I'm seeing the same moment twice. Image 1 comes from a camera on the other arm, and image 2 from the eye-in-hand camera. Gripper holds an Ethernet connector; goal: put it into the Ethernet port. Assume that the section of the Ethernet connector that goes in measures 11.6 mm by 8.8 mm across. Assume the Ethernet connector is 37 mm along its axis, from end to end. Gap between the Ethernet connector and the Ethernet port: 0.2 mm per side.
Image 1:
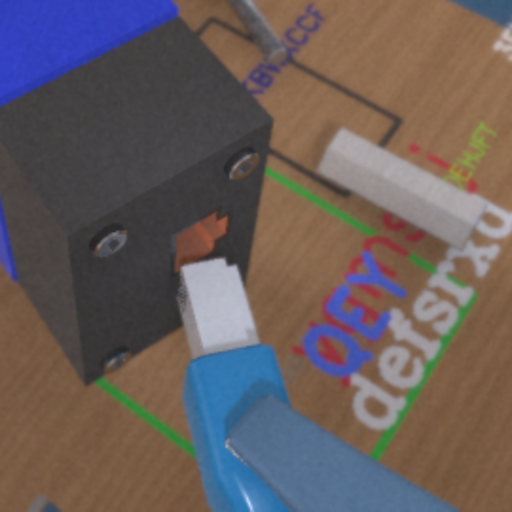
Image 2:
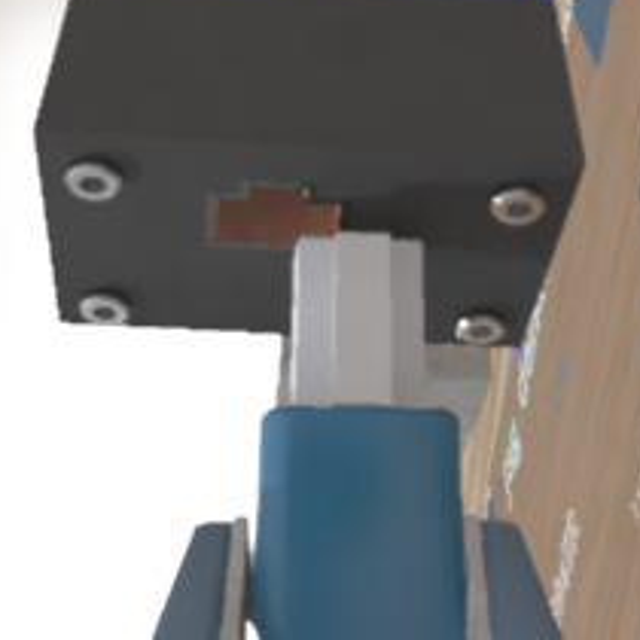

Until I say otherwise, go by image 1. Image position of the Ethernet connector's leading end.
(199, 277)
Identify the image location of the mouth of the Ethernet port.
(195, 243)
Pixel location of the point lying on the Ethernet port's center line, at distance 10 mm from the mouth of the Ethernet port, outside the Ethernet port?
(235, 294)
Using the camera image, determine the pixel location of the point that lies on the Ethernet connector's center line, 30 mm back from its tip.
(254, 474)
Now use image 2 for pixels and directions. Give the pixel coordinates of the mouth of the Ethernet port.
(276, 223)
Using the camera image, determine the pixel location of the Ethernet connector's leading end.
(356, 245)
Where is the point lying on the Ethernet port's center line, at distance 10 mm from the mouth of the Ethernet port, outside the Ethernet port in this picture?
(270, 316)
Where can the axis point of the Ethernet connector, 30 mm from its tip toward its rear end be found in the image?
(355, 607)
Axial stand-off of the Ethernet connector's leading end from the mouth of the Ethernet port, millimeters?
1.9 mm
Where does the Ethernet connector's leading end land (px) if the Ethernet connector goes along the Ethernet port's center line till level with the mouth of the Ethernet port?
(356, 228)
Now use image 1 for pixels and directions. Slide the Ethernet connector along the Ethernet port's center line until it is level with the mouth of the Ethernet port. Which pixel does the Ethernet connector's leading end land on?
(192, 268)
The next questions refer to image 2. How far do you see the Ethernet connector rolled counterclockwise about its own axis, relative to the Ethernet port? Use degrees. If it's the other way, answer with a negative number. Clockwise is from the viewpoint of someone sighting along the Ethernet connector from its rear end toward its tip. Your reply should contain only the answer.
-1
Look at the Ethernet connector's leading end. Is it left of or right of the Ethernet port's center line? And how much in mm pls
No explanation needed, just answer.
right, 7.9 mm
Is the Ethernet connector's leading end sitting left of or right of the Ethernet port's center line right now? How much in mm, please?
right, 7.9 mm
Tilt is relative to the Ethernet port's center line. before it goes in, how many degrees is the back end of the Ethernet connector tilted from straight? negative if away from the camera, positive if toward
-21°
